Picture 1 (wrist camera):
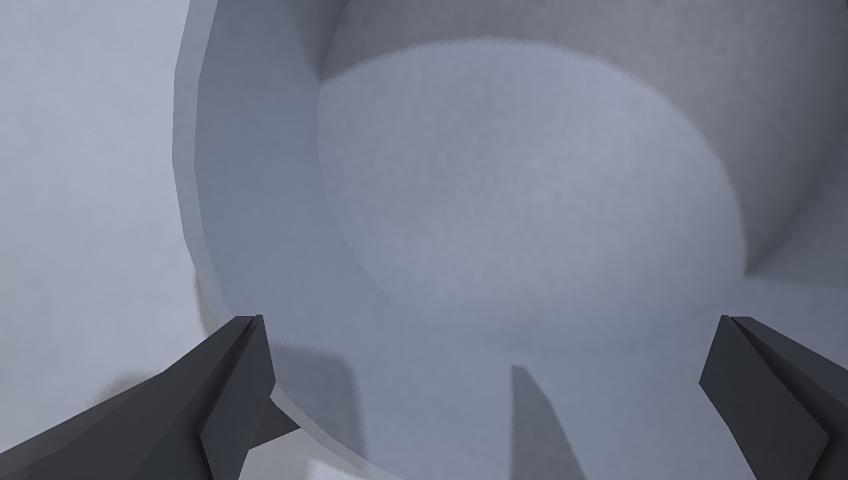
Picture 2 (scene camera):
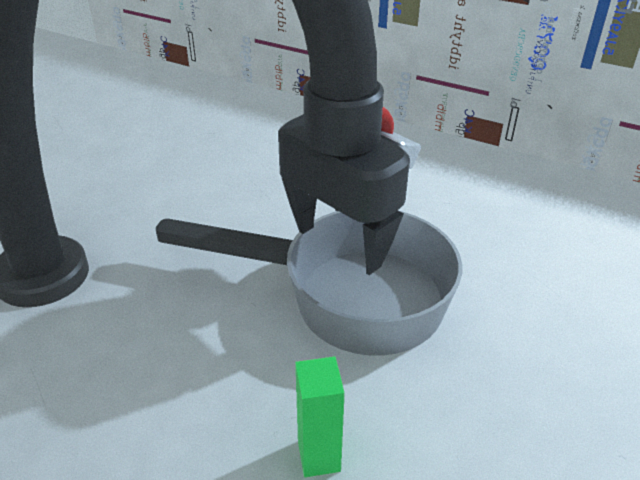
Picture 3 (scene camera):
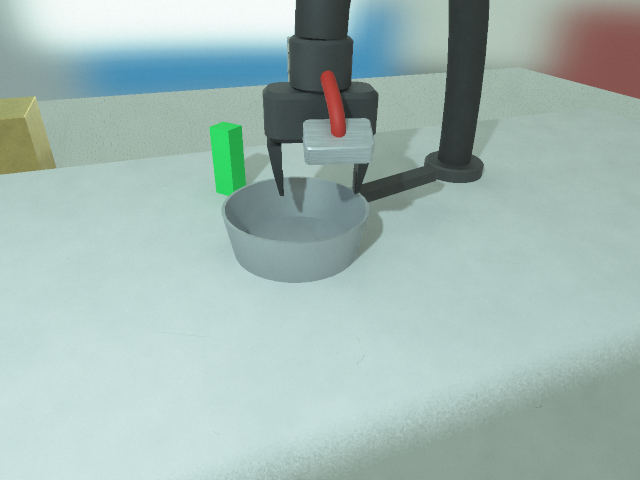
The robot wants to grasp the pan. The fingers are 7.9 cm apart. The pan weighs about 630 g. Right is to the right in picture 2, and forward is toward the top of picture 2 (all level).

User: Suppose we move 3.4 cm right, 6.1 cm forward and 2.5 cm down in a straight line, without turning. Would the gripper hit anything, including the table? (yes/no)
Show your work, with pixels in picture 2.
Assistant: Path of the gripper's tip: (338, 249) to (370, 230)
Height above the table: 5.9 cm to 3.4 cm
After 2.1 cm, a finger hits the pan at (320, 220).
Answer: yes
